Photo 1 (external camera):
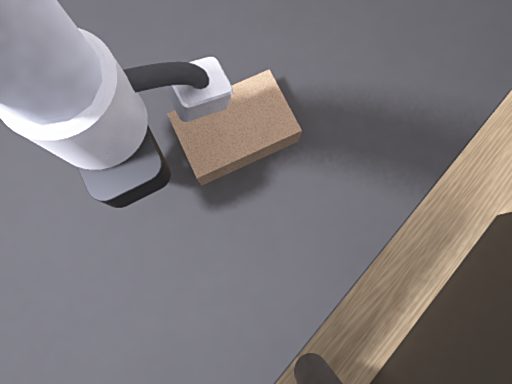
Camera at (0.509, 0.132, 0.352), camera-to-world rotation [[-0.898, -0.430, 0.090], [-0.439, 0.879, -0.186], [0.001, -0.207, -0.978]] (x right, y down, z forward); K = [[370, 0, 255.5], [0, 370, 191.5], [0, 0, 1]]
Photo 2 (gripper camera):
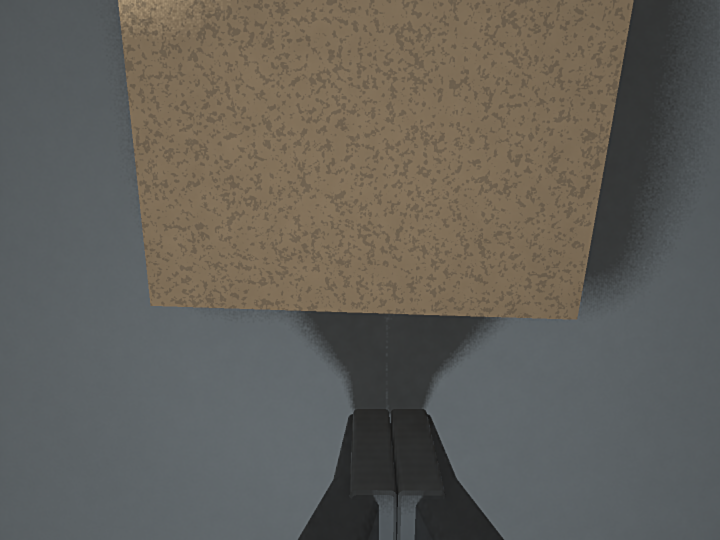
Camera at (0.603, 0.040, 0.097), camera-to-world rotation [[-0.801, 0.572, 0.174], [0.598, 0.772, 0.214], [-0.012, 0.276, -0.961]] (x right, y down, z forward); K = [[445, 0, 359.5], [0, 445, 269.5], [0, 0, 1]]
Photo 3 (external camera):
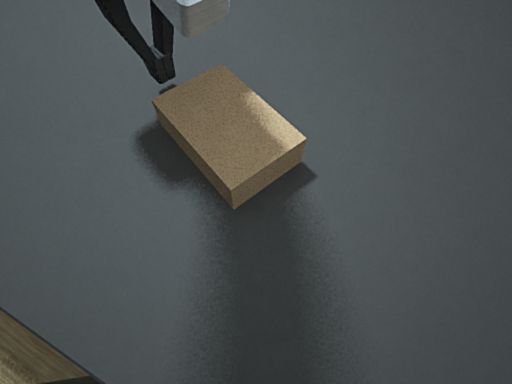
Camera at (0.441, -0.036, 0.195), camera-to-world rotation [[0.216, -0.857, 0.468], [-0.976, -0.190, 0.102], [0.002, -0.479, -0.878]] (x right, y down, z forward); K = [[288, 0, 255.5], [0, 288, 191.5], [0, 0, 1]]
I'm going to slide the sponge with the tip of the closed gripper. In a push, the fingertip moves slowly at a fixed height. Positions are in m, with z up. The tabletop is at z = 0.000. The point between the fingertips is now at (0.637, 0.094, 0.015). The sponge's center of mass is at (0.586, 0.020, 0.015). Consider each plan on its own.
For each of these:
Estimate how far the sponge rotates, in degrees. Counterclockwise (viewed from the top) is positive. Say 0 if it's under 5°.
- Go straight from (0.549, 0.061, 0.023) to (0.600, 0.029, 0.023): -21
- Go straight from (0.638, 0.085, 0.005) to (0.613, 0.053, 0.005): 0
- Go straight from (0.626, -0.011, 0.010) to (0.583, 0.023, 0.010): 0
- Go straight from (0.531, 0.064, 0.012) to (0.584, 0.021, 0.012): 0
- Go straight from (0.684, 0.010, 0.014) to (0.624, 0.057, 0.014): 25
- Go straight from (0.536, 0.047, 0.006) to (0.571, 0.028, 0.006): 0
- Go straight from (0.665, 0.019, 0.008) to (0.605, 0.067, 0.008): 41
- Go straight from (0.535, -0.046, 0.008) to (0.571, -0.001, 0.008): 0
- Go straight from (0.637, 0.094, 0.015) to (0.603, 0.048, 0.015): 0
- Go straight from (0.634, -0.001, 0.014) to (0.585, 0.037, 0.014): 24
